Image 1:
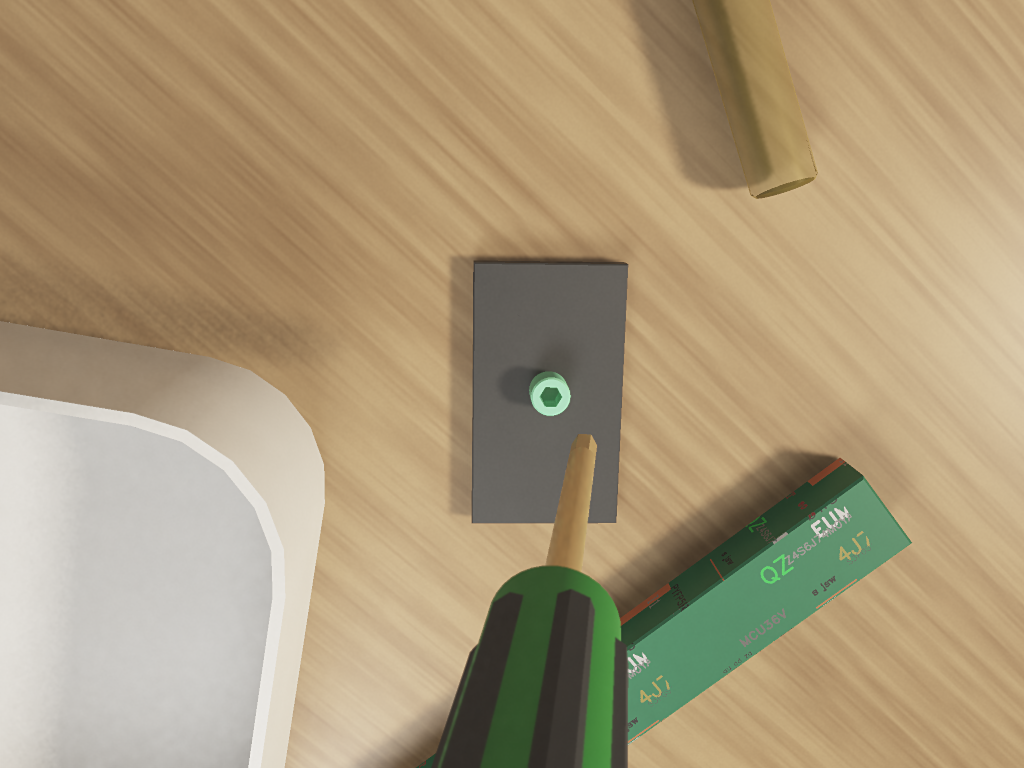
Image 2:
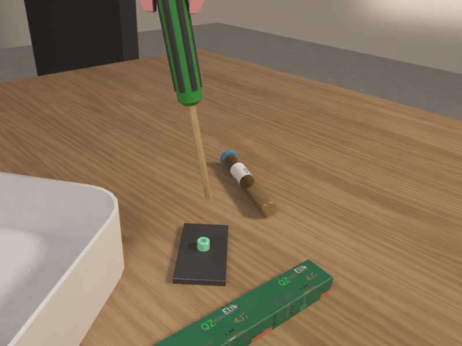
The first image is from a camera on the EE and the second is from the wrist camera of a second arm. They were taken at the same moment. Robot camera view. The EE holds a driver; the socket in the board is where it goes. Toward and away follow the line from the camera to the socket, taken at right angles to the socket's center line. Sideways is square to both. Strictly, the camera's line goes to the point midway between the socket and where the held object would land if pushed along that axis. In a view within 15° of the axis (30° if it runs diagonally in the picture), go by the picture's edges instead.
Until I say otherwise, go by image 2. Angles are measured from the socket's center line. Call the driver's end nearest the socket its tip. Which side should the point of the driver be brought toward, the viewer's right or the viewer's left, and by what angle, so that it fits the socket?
The viewer's left, 10°

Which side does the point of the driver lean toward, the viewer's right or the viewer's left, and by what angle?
The viewer's right, 10°

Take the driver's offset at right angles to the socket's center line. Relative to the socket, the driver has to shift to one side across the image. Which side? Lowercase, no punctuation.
left

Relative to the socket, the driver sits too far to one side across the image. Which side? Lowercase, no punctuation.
right
